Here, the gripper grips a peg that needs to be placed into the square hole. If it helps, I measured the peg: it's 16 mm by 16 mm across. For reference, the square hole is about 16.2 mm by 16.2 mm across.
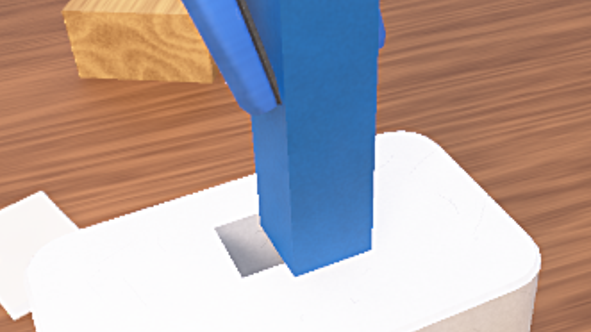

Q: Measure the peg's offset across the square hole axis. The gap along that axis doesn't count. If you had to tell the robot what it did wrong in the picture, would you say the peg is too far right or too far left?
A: I'd say it's too far right.
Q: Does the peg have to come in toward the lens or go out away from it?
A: out
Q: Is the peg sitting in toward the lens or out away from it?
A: in
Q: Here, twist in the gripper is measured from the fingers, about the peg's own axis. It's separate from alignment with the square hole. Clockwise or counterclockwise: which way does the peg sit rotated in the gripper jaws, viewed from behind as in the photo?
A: Clockwise
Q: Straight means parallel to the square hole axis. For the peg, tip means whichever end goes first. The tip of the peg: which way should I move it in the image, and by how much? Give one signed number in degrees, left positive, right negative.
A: -2.0°
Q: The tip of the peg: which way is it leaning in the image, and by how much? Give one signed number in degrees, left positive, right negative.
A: 2.0°
